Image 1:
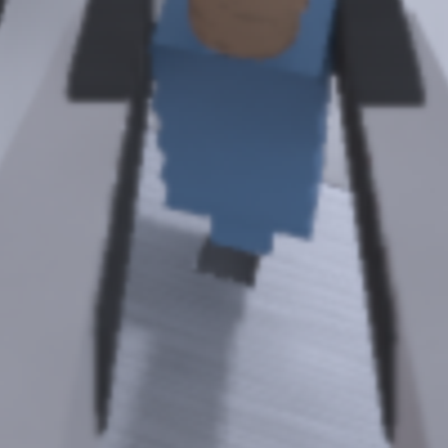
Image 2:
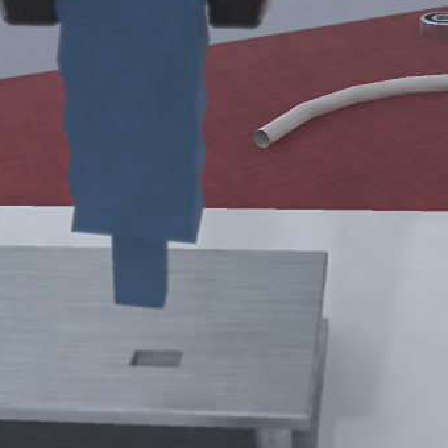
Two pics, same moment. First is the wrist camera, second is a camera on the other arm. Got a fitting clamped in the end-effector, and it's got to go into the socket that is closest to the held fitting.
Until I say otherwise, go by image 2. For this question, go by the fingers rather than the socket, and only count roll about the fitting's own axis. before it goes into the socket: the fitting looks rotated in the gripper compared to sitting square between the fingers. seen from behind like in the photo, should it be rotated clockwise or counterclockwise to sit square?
counterclockwise
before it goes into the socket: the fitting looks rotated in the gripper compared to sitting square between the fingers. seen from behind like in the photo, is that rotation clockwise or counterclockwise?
clockwise
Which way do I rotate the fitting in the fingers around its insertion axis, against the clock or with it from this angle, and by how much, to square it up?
Against the clock, 12°
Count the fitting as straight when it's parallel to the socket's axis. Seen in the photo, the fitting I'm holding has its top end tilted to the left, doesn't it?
No
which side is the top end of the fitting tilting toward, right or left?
right
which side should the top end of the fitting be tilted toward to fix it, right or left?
left
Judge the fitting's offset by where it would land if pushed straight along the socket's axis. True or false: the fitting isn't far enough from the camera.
True
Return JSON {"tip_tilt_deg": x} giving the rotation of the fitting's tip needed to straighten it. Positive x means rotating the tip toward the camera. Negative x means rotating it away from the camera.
{"tip_tilt_deg": 11}
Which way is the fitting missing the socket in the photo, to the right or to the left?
It's missing it to the left.
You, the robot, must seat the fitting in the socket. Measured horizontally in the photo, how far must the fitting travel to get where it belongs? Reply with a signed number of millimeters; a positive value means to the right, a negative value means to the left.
+1.0 mm
